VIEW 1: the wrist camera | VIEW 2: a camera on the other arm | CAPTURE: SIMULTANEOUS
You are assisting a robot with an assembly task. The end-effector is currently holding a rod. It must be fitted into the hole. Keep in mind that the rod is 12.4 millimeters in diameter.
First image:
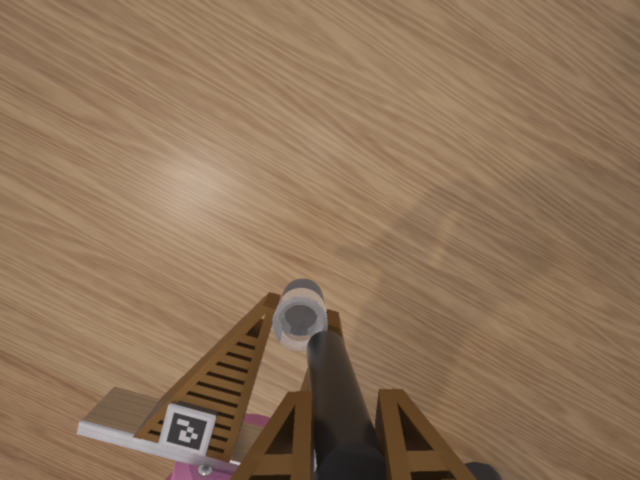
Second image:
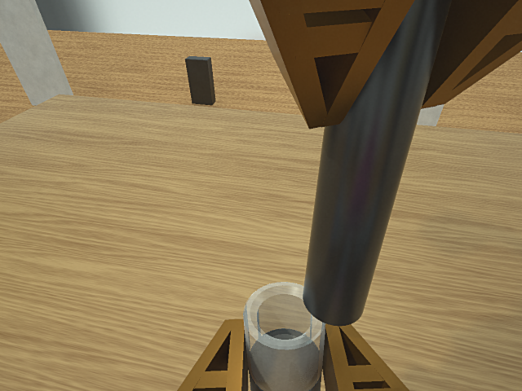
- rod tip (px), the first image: (325, 349)
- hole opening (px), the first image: (300, 324)
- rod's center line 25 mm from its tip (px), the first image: (334, 389)
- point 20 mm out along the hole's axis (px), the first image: (298, 343)
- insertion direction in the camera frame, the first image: [-0.04, -0.02, 1.00]
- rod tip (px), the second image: (332, 299)
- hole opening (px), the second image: (284, 310)
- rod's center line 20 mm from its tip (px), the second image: (348, 220)
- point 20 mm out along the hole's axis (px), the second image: (283, 238)
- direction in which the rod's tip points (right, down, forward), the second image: [-0.03, 0.87, 0.50]
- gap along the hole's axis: 7 mm
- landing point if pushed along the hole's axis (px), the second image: (330, 322)
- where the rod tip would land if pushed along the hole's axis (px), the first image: (324, 342)

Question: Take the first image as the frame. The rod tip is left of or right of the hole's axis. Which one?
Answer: right

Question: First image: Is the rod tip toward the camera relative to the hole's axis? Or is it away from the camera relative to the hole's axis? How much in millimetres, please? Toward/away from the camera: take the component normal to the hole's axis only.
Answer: 6 mm away

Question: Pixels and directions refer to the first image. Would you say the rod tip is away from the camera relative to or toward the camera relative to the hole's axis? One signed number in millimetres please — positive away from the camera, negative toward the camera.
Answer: 6

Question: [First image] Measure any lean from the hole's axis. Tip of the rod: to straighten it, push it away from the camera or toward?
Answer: Away

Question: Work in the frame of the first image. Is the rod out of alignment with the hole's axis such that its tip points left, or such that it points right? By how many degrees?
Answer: 3° left

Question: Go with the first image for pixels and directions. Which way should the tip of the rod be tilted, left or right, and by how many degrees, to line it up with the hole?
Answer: Right, 3 degrees

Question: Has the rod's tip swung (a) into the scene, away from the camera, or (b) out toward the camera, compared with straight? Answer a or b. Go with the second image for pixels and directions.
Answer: a

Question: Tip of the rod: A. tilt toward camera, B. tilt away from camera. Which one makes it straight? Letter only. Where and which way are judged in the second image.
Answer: A

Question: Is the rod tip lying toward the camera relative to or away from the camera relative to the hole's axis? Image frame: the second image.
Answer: toward

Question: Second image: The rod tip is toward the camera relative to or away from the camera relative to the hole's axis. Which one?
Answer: toward

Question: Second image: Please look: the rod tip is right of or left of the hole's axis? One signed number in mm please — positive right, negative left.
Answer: 10

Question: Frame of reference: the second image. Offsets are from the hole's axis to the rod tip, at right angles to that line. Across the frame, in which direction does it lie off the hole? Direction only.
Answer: right
